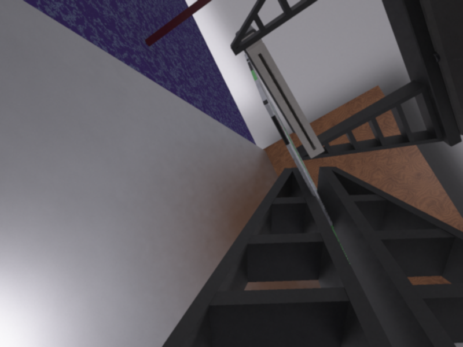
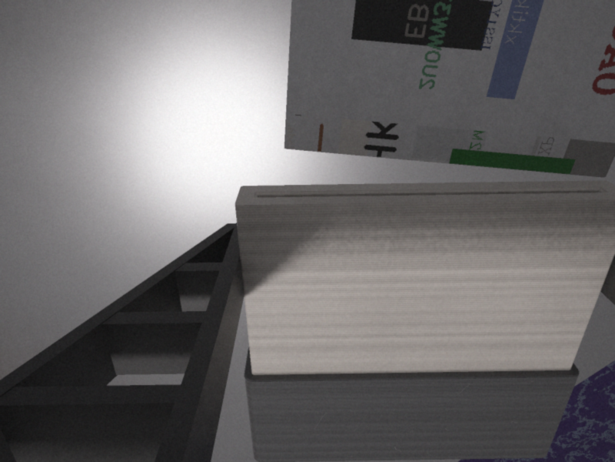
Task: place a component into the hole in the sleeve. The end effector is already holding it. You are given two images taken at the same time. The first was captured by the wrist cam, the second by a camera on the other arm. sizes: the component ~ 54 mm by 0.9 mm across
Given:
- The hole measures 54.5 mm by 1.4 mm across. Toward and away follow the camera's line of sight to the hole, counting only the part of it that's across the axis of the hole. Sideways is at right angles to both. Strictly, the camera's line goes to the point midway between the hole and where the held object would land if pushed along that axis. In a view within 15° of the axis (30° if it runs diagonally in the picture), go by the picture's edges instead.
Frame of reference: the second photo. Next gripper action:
Swing the component's rear end 5° left, pivoting on its tip. Turn it 3° counterclockwise, as seen from its rear end. Shift the component 1.5 mm left and 7.4 mm to the near side. Then guide it straight in.
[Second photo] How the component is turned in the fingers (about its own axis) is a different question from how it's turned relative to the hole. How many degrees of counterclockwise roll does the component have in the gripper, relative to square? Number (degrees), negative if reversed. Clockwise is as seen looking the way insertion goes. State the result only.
28
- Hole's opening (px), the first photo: (289,106)
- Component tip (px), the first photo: (274,109)
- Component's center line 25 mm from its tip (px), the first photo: (282,125)
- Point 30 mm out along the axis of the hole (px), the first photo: (306,131)
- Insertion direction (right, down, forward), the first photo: [-0.06, -0.50, 0.87]
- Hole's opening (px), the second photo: (429,192)
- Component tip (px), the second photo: (443,162)
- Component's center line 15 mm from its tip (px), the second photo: (465,68)
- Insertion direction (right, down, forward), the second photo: [0.01, 0.88, 0.48]
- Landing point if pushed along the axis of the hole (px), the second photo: (441,176)
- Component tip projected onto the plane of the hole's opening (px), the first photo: (273,107)
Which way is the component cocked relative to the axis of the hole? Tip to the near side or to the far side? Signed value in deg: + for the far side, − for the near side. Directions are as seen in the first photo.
5
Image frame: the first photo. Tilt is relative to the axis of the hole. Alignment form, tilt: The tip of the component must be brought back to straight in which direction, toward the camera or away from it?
The tip must be brought back 5° toward the camera.
